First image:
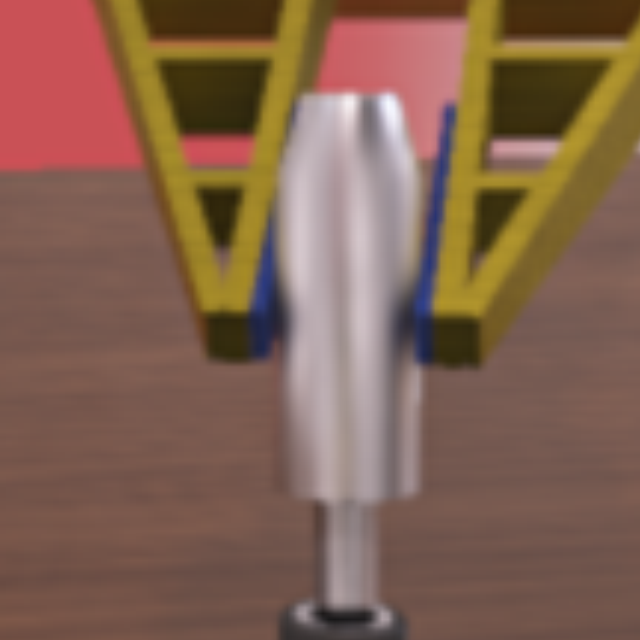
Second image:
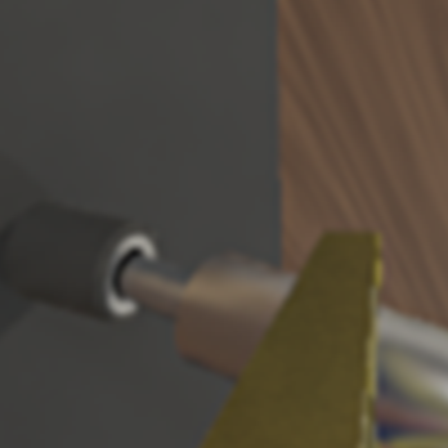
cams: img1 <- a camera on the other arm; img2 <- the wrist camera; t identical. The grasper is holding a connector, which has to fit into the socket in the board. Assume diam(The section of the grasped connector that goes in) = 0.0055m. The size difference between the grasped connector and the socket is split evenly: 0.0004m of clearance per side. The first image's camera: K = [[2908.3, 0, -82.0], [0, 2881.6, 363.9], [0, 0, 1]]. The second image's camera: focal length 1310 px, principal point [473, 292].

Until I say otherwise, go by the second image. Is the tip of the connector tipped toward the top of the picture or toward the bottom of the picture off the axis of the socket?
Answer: Up
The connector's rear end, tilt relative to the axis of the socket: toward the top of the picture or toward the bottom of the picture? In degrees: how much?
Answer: Down, 5°
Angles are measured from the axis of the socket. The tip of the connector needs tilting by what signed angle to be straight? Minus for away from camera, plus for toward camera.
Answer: +2°
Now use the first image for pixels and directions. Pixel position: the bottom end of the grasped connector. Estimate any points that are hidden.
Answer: [343, 611]
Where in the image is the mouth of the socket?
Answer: [343, 615]
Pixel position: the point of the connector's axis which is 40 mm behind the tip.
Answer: [349, 158]
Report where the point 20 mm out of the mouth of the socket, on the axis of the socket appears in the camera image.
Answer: [353, 395]
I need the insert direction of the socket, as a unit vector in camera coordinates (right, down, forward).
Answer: [-0.01, 0.97, 0.23]
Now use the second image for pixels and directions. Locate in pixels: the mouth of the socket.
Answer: [130, 274]
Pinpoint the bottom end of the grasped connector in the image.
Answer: [131, 276]
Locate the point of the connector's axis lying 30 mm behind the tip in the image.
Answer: [368, 368]
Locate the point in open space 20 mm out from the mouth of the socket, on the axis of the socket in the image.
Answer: [291, 318]
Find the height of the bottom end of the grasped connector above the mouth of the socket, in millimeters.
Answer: 0 mm
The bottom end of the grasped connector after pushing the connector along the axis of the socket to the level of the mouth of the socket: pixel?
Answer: [128, 275]
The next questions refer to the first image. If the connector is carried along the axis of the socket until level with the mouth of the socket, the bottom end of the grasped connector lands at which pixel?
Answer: [343, 614]
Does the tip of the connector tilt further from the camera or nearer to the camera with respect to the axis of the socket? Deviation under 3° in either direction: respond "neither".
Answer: Nearer
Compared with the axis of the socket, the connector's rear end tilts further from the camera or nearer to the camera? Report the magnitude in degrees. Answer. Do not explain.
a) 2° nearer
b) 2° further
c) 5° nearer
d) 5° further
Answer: d
